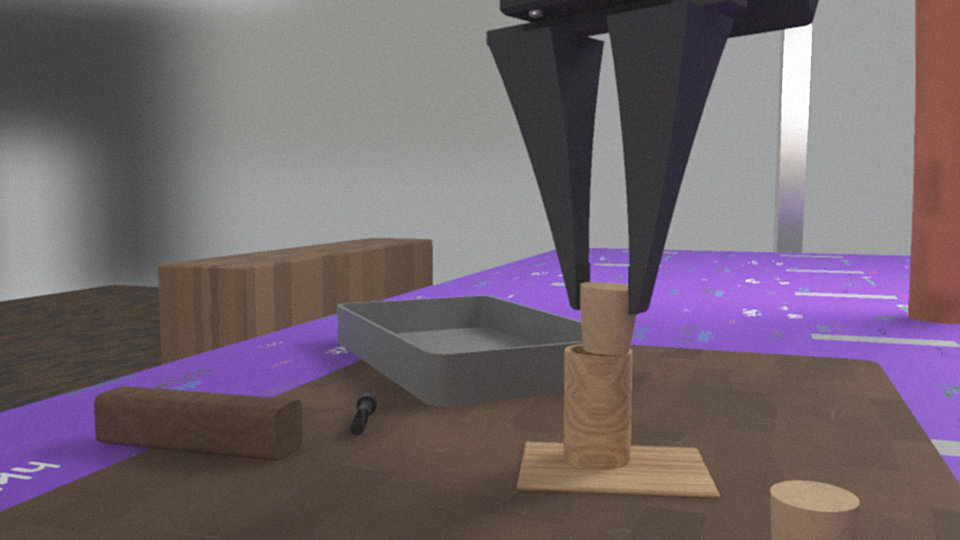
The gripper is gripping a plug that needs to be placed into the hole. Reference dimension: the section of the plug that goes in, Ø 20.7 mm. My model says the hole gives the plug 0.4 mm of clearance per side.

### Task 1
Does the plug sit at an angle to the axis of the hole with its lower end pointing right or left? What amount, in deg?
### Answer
3 deg left
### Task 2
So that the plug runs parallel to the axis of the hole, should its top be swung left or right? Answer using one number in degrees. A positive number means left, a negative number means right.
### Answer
3
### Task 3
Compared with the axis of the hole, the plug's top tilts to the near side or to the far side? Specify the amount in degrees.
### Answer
1 deg to the near side
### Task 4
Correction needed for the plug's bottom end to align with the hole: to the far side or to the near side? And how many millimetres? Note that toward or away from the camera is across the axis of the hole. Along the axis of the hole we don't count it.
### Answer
2.1 mm to the far side
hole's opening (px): [598, 350]
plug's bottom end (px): [606, 349]
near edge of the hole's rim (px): [598, 355]
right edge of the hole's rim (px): [627, 350]
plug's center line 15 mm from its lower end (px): [608, 310]
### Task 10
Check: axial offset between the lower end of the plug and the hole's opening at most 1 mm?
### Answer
yes
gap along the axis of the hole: 0.5 mm
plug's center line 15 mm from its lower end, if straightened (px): [606, 310]
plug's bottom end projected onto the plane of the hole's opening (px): [606, 351]
